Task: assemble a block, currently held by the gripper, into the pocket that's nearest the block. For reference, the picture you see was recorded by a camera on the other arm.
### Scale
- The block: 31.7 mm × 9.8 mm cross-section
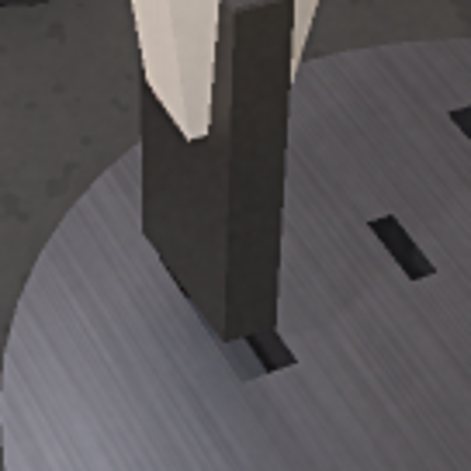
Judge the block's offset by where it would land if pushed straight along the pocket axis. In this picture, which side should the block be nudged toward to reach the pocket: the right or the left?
It should be nudged toward the right.
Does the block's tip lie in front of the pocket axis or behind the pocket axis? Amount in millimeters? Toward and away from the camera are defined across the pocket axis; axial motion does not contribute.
in front, 2.6 mm
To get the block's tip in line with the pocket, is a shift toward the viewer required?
no
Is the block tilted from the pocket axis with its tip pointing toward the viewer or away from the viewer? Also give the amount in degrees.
toward, 6°
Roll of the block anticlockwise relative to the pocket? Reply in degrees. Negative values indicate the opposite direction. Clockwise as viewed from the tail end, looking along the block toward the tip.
0
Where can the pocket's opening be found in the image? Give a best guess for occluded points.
(226, 308)
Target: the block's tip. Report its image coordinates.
(207, 280)
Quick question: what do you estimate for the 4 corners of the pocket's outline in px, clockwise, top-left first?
(158, 257), (213, 239), (298, 362), (241, 383)
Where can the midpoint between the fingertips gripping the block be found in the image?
(213, 103)
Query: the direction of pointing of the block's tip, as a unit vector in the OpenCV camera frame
[-0.02, 0.71, 0.71]
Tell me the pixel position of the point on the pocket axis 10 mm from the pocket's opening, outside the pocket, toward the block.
(228, 269)
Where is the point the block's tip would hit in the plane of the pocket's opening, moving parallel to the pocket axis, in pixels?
(206, 319)
